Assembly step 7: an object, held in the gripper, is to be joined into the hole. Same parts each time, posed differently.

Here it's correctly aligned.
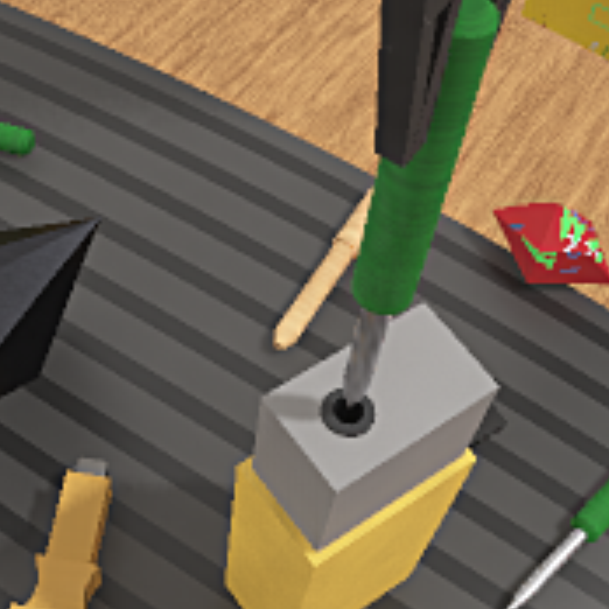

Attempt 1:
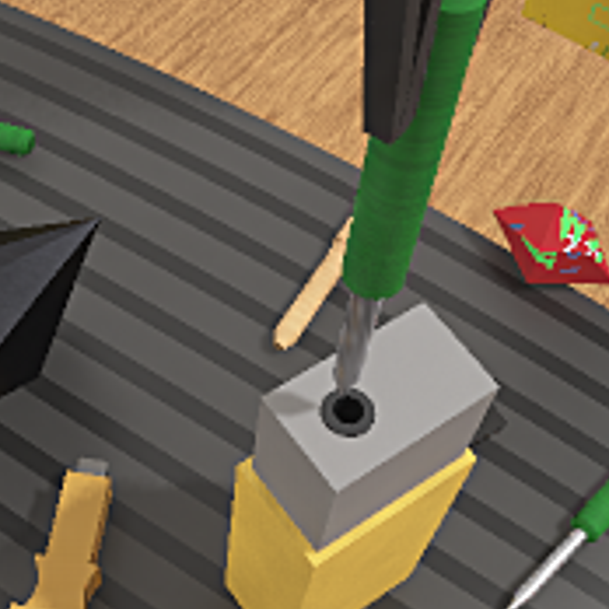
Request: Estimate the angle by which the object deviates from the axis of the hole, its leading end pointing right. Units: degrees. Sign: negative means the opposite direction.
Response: 0

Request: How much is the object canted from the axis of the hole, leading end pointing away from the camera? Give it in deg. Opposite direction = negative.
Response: 0

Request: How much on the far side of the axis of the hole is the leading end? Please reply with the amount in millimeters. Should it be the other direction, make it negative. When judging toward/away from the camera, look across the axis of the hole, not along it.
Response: +0.2
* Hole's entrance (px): [348, 410]
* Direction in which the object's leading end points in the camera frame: [-0.01, 0.39, 0.92]

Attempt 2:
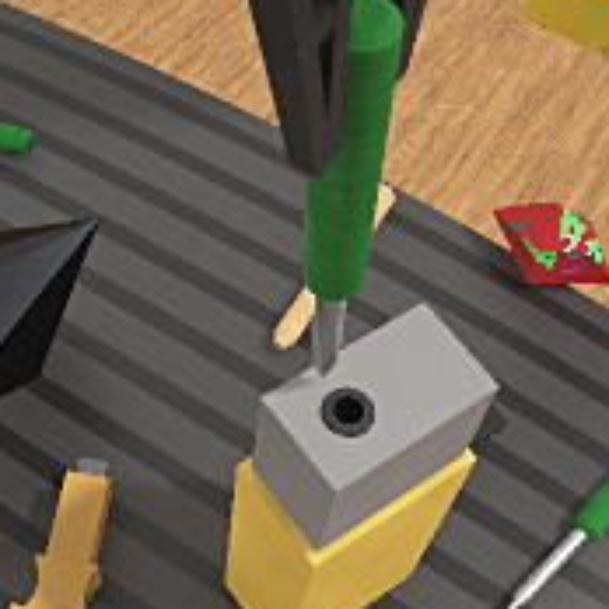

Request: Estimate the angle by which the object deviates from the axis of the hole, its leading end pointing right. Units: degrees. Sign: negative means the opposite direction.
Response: +2

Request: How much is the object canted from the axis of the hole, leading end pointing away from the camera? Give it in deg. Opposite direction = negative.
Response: +6

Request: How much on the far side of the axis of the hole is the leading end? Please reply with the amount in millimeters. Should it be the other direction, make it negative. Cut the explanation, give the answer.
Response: +5.2
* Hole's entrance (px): [348, 410]
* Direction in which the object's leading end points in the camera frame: [0.06, 0.31, 0.95]

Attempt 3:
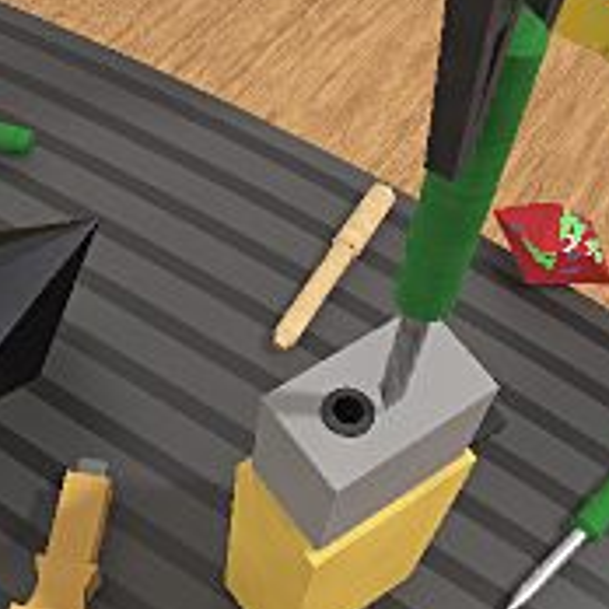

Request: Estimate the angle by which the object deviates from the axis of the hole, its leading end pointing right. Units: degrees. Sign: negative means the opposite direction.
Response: 0

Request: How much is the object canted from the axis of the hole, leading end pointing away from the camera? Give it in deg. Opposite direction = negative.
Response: +1

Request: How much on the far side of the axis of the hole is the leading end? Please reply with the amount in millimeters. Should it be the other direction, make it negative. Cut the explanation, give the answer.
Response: +3.0
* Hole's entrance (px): [348, 410]
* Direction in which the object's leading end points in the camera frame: [0.00, 0.38, 0.92]

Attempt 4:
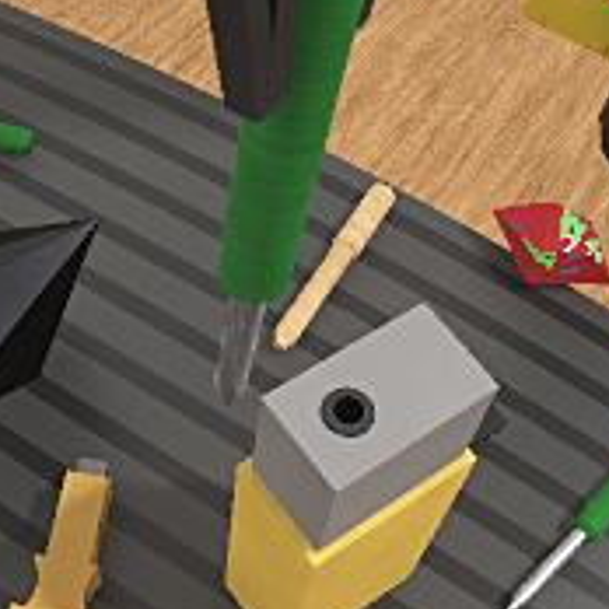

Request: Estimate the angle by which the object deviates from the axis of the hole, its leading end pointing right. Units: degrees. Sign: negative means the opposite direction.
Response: -4

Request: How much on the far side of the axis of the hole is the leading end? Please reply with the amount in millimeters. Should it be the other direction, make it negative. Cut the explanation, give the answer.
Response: -14.4
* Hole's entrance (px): [348, 410]
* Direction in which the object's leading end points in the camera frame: [-0.08, 0.39, 0.92]

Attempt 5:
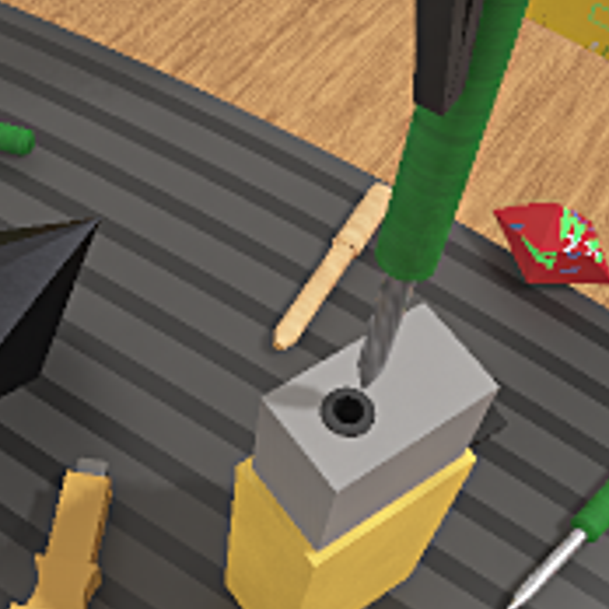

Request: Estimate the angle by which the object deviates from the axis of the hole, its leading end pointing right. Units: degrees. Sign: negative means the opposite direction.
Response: -1

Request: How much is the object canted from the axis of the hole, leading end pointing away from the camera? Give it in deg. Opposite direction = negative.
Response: -3

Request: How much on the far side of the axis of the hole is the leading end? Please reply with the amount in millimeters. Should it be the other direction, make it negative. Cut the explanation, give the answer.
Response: +2.3
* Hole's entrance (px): [348, 410]
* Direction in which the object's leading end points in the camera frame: [-0.05, 0.44, 0.90]

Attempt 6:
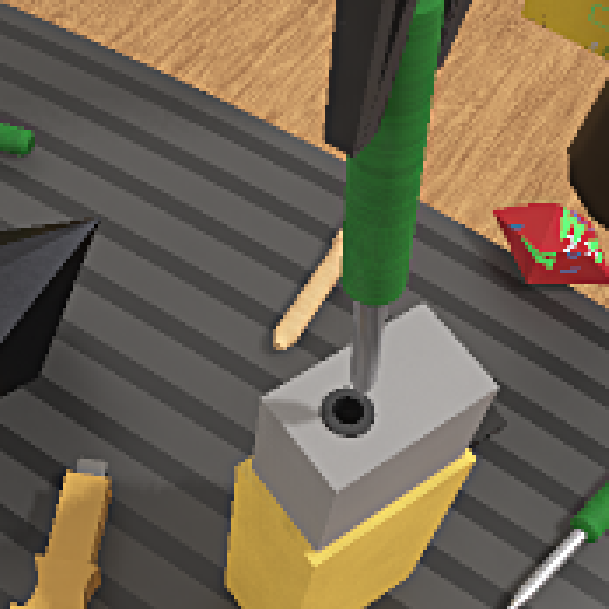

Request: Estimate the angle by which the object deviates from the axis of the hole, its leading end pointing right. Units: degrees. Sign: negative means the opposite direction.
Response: +5

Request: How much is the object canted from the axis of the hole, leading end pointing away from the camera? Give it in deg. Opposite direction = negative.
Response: +3

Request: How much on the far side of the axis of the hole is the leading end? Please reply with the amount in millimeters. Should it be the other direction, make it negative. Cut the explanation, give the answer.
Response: -0.6
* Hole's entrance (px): [348, 410]
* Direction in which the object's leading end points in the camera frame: [0.08, 0.37, 0.92]

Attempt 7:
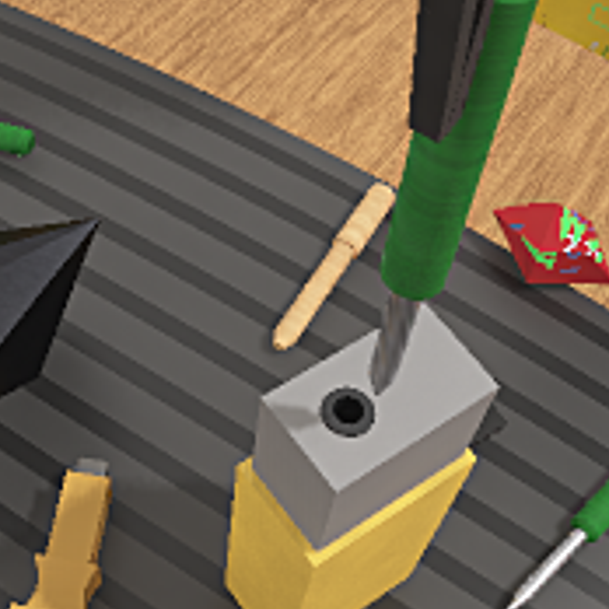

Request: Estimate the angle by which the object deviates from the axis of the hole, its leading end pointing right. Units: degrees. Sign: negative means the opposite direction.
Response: +1

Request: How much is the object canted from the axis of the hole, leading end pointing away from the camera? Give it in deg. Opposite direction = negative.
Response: +1

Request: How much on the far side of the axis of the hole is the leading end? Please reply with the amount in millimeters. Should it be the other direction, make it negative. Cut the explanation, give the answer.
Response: -1.2
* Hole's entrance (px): [348, 410]
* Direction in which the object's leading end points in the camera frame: [0.00, 0.38, 0.93]
